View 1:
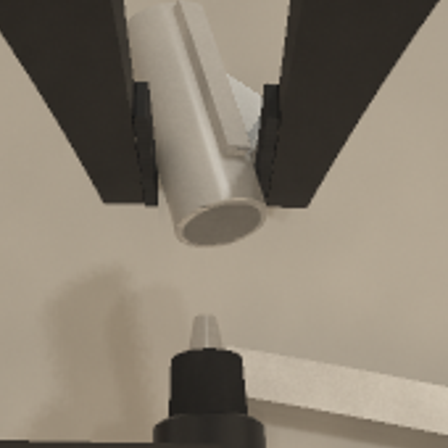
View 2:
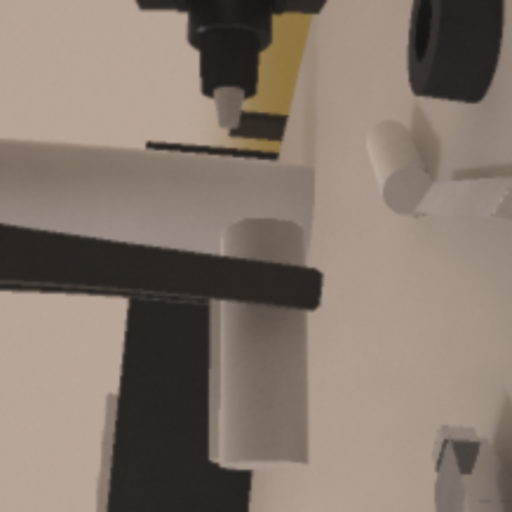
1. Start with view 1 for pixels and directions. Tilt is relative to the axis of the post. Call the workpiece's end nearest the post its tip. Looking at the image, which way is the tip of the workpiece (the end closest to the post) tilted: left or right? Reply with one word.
right
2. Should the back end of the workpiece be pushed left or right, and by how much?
Right, 12°
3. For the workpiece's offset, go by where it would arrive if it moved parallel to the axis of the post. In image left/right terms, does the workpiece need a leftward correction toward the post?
Yes
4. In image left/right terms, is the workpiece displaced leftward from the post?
No
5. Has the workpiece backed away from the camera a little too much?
Yes
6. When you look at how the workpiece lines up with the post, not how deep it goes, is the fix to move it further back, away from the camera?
No
